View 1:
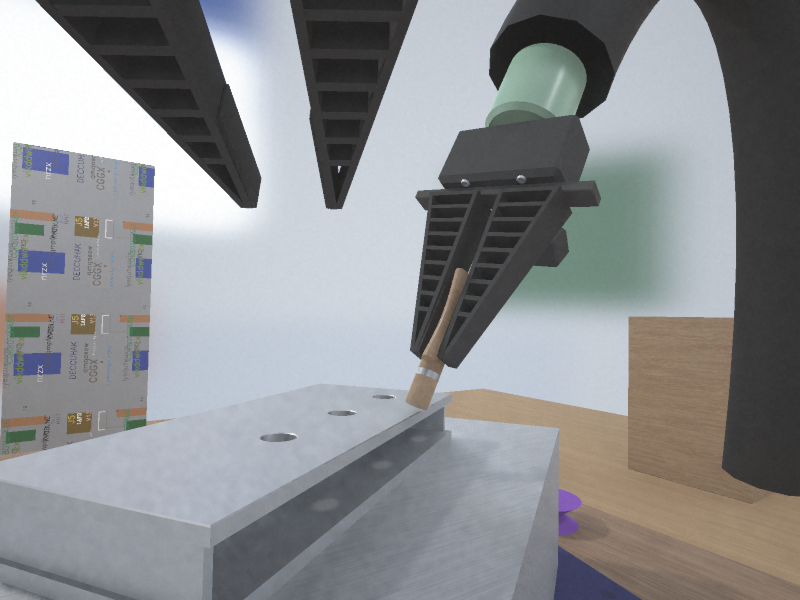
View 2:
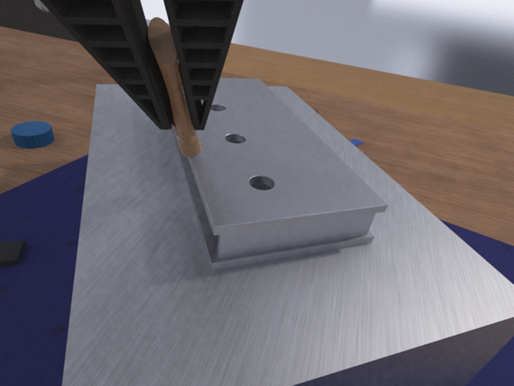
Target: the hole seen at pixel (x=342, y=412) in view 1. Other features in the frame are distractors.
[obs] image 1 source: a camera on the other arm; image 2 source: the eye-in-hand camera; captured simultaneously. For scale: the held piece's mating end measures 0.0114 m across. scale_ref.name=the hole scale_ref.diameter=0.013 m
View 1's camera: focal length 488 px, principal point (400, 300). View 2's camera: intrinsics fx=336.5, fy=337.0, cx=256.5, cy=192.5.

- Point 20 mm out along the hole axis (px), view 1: (343, 369)
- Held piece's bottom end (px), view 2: (191, 149)
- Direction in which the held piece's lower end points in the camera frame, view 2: [-0.02, 0.47, 0.88]

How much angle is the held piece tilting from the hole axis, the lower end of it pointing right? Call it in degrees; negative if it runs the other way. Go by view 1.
-22
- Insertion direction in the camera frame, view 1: [-0.02, 1.00, -0.03]

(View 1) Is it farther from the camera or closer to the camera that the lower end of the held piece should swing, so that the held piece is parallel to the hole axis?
Farther

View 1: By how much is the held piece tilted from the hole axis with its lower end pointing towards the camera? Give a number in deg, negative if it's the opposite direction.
+17
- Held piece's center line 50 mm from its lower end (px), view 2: (172, 77)

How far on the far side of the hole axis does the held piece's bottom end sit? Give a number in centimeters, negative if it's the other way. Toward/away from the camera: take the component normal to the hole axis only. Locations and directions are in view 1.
+0.32
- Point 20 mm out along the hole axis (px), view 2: (238, 107)
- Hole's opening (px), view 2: (235, 138)
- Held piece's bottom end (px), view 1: (416, 405)
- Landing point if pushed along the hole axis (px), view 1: (415, 412)
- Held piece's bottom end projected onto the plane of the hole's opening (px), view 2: (191, 154)

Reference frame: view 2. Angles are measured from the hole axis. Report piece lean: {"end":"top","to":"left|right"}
{"end":"top","to":"left"}

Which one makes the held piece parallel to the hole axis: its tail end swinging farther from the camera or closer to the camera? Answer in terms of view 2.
Farther

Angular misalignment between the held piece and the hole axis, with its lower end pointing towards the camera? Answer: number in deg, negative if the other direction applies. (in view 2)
-26
